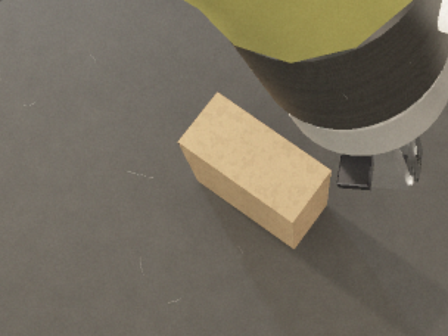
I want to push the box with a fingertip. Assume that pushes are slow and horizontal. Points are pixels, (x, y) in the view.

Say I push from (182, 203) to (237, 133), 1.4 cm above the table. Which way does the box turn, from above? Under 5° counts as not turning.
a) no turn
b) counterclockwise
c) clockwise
c
